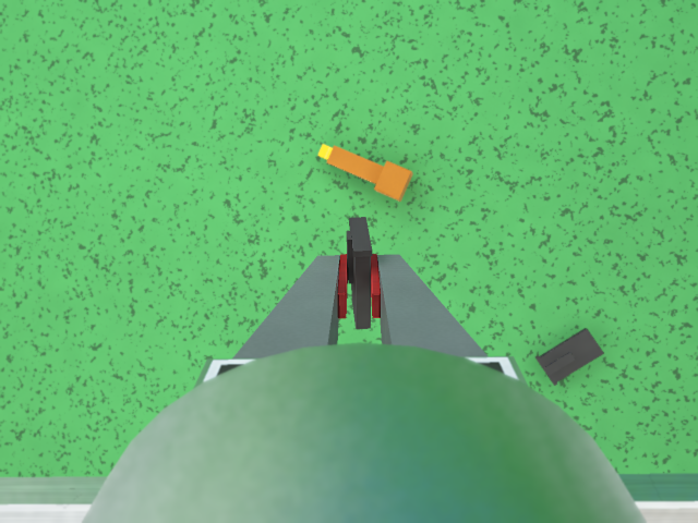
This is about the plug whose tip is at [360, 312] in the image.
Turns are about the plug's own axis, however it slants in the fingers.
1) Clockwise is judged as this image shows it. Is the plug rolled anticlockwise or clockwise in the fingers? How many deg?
5° anticlockwise

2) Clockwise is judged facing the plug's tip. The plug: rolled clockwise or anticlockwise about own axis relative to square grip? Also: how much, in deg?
5° clockwise

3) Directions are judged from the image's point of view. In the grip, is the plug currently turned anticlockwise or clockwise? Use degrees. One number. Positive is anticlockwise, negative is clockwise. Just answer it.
5
